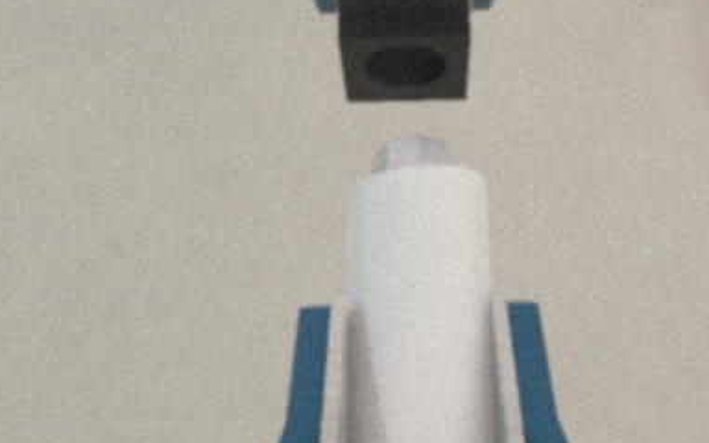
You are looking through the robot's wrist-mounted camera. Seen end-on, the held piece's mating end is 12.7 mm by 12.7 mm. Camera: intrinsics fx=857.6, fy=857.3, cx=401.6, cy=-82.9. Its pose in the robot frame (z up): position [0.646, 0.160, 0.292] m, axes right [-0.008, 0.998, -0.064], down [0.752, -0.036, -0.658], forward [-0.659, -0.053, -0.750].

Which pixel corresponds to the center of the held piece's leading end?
(415, 155)

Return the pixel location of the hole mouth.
(405, 70)

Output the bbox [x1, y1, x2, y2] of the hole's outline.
[364, 49, 446, 91]

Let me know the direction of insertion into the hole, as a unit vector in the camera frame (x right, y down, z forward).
[-0.01, -0.76, 0.65]

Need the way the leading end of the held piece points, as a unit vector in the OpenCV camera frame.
[-0.01, -0.71, 0.70]

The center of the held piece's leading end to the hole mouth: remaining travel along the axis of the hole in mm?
17.6 mm

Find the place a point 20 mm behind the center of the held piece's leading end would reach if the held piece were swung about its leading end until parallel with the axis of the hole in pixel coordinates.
(418, 281)

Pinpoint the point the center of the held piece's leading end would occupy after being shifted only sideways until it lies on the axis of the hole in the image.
(407, 163)

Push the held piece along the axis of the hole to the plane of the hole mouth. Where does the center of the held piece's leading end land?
(413, 61)

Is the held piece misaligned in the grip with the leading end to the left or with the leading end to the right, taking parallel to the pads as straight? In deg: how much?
0°

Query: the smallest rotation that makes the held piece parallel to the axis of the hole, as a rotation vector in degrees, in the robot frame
[0, 4, 0]

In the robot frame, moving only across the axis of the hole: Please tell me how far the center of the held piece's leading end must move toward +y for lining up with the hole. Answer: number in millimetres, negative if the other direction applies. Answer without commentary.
-1.5

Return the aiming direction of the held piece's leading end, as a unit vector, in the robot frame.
[-1.00, -0.02, -0.06]

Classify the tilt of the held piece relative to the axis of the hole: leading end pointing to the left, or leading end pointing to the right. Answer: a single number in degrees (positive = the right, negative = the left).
0

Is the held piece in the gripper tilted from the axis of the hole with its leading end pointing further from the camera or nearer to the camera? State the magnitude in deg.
Further, 4°

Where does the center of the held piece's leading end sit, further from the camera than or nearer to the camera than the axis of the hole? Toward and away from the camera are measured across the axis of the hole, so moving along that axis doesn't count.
Nearer

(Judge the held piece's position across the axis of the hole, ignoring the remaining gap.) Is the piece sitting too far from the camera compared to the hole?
No

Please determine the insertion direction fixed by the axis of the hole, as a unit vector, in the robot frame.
[-1.00, -0.02, 0.02]
